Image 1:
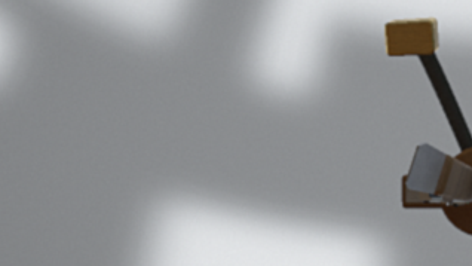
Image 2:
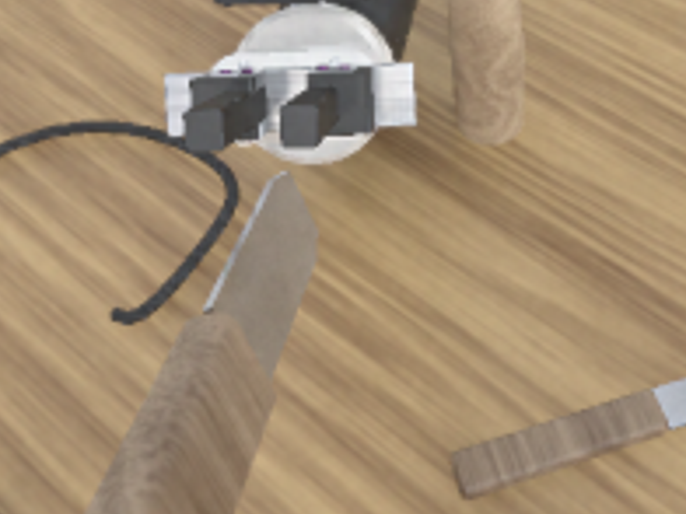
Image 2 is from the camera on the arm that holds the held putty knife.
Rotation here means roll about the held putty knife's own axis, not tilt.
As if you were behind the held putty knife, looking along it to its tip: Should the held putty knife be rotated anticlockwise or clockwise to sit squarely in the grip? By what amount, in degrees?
Clockwise, 19°
